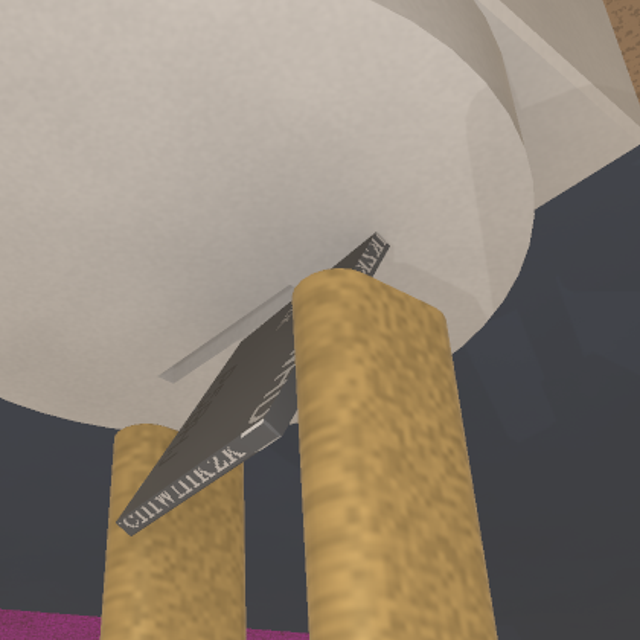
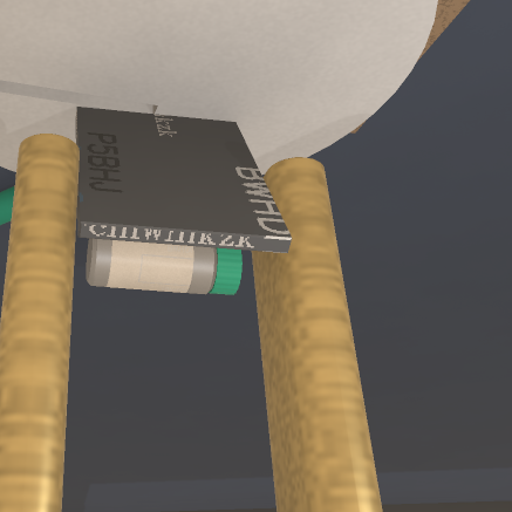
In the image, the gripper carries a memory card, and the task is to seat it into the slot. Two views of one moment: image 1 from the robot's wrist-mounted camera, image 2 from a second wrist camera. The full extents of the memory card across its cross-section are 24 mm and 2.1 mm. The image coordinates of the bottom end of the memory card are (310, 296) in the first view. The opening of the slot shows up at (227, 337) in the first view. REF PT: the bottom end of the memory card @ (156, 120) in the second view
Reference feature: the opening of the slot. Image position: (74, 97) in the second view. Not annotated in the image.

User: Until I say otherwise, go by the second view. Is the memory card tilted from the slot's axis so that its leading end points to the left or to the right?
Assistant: left
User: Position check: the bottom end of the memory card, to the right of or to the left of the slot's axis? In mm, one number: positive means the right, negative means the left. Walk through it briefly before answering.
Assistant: Leading end at (156, 120), slot at (74, 97)
Gap along the axis ≈ 0.6 mm
Pushed straight in, it lands at (156, 117)
Its miss has a component of 82.6 px to the right
Scale that way ≈ 6.8 px/mm
Offset = 82.6 / 6.8 = 12.1 mm
Answer: 12.1
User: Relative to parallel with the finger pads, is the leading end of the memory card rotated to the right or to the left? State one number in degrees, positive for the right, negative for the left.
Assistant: 0
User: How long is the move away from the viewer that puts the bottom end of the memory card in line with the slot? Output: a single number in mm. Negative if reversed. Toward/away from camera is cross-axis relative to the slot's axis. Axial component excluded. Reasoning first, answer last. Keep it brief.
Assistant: The second view: leading end at (156, 120), slot at (74, 97)
The first view: leading end at (310, 296), slot at (227, 337)
Let g be the gap along the axis, d the offset away from the second view's camera, and s the offset to the right in the second view
s ≈ 12.2 mm
In the second view it looks 2.5 mm out along the axis: 0.78 g + 0.62 d - 0.04 s = 2.5
In the first view it looks 9.4 mm across the axis (right is positive): 0.89 d + 0.46 s = 9.4
Solving: g = 0.4 mm, d = 4.3 mm
Answer: -4.3
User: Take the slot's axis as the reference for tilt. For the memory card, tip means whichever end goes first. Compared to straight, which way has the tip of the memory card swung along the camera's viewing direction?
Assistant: Away from the camera
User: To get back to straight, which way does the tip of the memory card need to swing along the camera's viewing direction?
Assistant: Toward the camera
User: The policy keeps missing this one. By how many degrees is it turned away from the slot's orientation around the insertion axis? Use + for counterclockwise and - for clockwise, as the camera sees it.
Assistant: 5°
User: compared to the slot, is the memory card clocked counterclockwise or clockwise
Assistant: counterclockwise
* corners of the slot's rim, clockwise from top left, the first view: (157, 376), (289, 284), (306, 294), (173, 383)
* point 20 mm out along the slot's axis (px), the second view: (66, 218)
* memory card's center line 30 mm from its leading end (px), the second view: (184, 228)
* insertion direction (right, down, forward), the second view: [0.01, -0.83, 0.56]
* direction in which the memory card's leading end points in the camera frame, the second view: [-0.07, -0.45, 0.89]
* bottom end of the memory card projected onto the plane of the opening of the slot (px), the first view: (310, 292)
